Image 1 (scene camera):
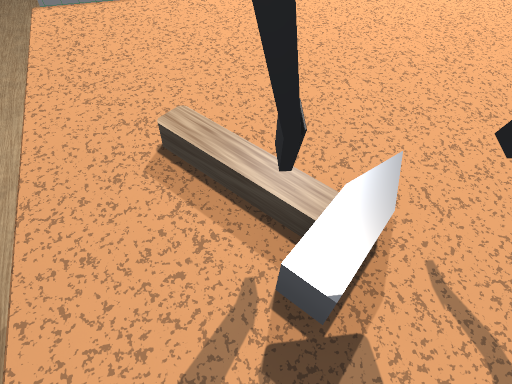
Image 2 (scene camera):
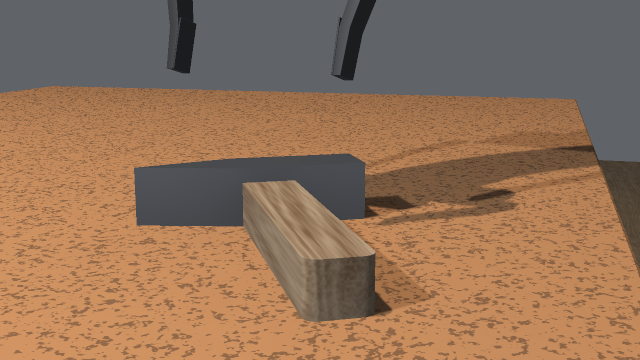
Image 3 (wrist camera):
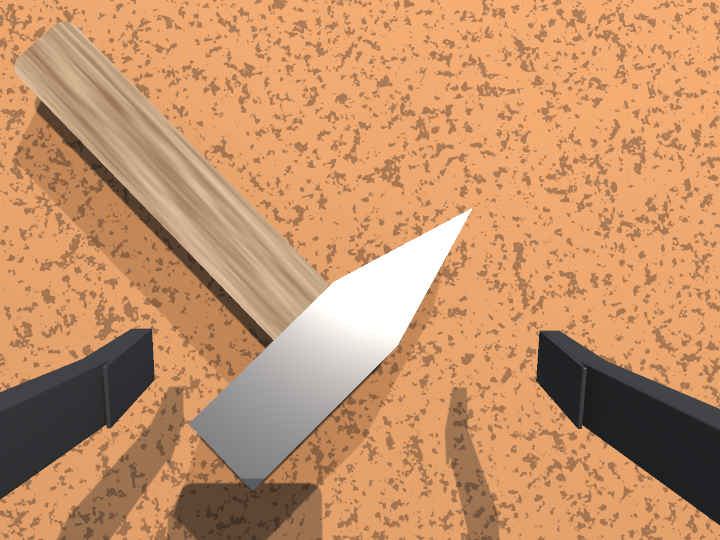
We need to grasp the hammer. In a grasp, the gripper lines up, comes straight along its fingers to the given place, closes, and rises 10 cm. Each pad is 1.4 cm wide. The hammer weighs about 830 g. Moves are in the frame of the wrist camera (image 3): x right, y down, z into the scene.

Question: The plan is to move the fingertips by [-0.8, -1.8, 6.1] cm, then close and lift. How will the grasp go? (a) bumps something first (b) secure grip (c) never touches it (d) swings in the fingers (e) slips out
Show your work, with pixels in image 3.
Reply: Open fingertips: [189, 280] and [465, 282]
Their height above the table: 2.0 cm
Way in: clear.
The fingers overlap it by 1.4 cm from their tips.
They meet a corner or a slope.
That's too steep for friction to hold.
Answer: e

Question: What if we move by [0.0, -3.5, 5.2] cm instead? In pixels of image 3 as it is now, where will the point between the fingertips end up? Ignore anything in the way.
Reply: [350, 235]

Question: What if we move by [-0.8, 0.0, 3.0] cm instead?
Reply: [322, 341]

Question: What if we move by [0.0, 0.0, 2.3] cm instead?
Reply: [348, 344]

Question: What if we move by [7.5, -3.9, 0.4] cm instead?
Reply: [618, 213]

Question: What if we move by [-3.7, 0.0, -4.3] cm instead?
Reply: [150, 387]

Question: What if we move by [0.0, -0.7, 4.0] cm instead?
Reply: [349, 316]

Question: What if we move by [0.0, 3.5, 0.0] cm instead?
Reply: [346, 484]

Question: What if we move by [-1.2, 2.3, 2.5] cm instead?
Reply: [310, 417]
